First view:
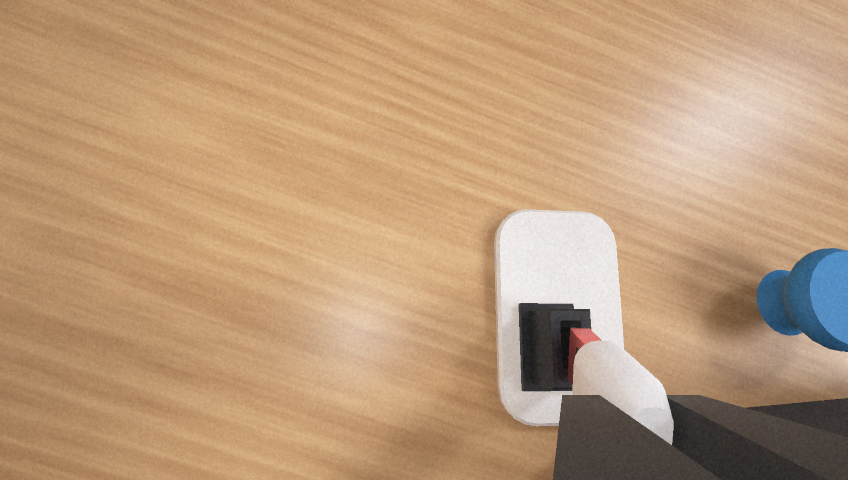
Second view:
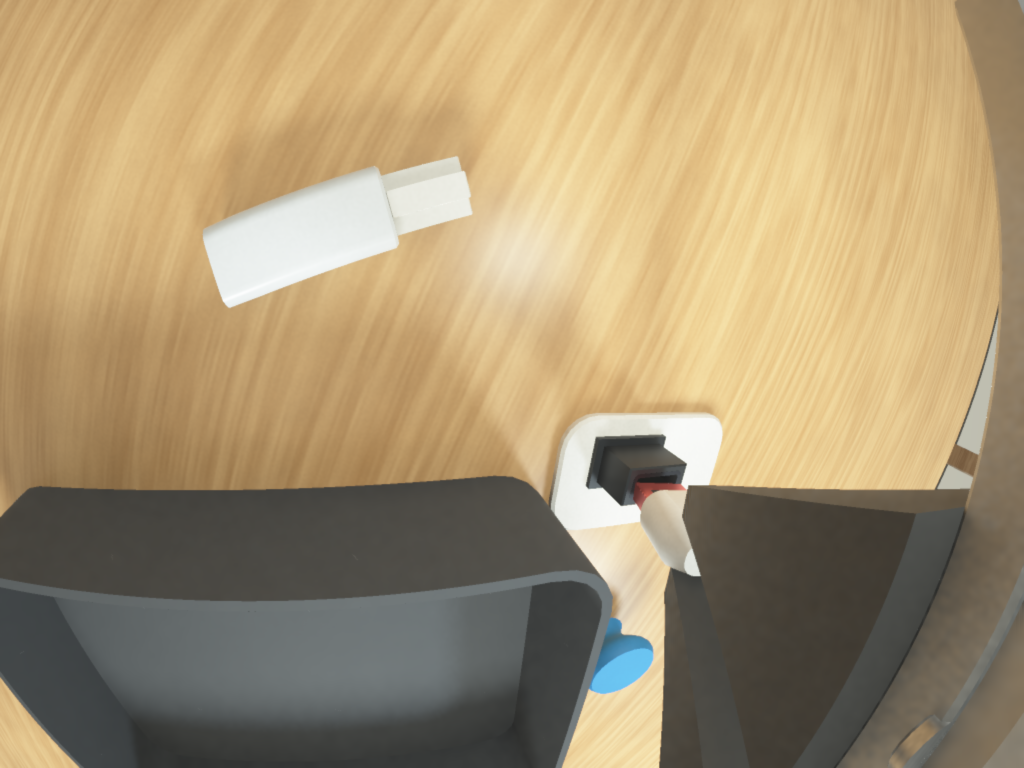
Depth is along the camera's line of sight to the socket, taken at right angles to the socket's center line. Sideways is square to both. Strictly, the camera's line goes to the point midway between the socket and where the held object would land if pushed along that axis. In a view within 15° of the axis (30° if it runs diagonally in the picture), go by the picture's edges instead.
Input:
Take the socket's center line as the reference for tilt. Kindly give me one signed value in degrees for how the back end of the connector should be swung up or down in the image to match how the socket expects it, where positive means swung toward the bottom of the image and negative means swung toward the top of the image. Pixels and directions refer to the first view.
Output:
-19.9°
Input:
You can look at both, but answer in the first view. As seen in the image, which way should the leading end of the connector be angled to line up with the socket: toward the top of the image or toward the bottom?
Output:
bottom
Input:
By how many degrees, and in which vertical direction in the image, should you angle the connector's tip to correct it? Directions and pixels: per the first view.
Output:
19.9° down
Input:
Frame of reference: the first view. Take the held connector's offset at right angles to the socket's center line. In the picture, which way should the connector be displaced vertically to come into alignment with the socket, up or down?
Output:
Up
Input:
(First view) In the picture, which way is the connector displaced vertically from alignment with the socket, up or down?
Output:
Down
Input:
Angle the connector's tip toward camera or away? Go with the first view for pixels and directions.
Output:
toward
